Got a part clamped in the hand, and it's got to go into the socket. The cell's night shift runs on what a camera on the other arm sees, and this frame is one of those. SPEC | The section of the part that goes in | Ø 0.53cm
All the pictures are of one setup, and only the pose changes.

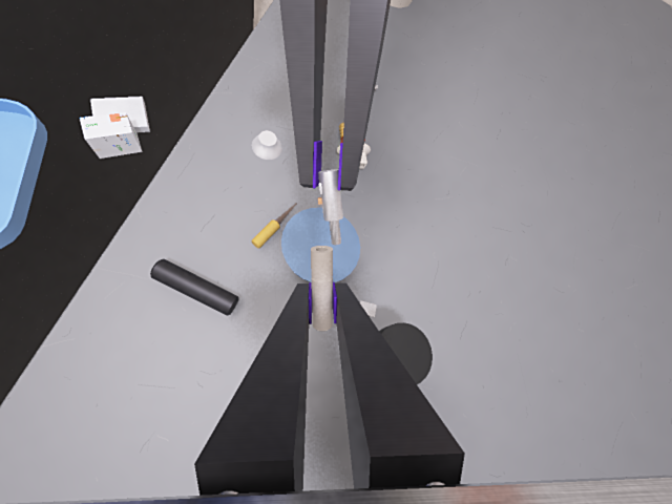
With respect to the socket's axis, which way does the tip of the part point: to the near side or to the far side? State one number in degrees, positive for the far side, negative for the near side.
-2
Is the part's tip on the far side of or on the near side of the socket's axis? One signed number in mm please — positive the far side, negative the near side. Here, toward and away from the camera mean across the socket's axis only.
8
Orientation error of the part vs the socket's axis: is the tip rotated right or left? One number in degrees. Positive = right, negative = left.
7
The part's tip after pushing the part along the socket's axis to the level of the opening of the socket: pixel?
(336, 244)
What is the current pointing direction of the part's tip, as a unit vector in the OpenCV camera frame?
[0.12, 0.93, 0.35]

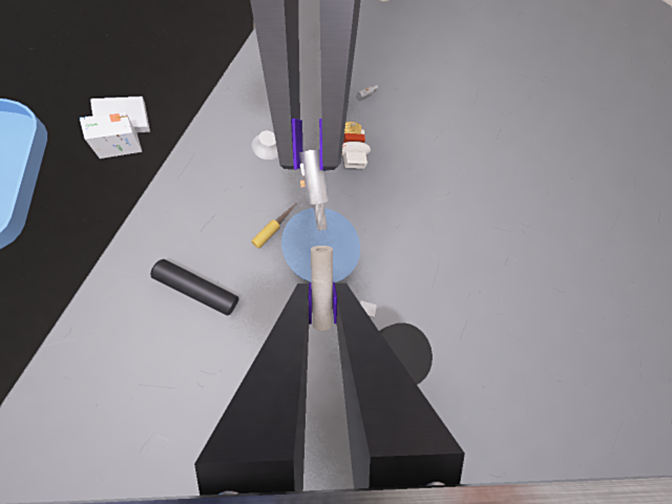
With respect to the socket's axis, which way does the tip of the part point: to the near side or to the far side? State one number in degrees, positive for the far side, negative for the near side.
-4
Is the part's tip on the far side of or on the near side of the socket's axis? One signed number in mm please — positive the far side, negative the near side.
2
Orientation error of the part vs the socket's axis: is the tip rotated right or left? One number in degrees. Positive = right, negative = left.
8
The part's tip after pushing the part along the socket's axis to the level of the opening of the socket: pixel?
(322, 248)
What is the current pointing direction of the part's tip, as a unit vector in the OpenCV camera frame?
[0.14, 0.94, 0.32]

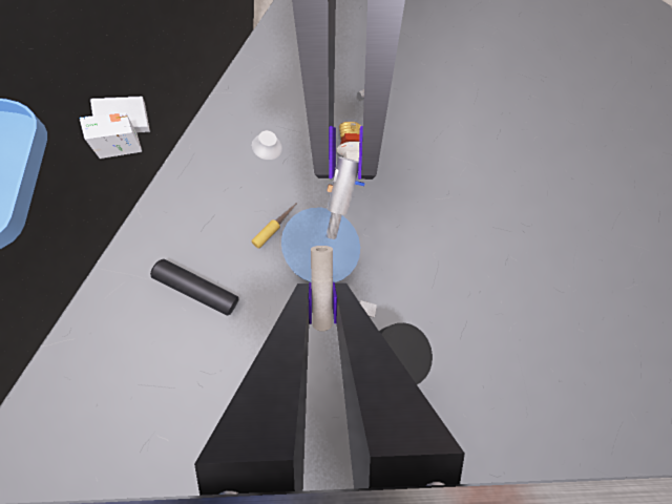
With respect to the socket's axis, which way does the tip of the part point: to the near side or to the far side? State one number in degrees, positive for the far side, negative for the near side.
2
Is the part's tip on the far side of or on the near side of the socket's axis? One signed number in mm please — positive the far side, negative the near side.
-3
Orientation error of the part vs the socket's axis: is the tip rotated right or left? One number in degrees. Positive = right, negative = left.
-12
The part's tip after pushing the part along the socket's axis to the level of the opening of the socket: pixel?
(331, 251)
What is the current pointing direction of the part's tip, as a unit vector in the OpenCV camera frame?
[-0.22, 0.90, 0.39]
